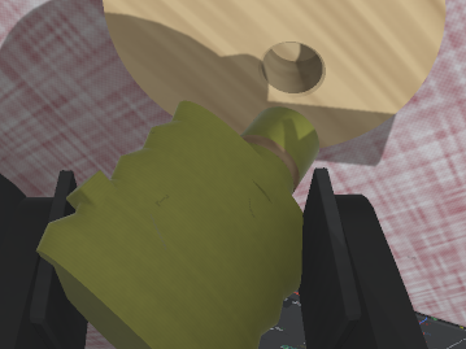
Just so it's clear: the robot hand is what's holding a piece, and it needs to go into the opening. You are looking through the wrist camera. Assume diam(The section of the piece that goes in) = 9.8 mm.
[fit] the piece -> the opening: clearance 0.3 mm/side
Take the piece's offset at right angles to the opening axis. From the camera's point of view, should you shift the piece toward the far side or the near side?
The far side

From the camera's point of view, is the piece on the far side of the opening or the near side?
The near side

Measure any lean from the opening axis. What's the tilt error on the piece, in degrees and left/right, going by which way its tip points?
20.6° right

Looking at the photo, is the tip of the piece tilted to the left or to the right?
To the right.
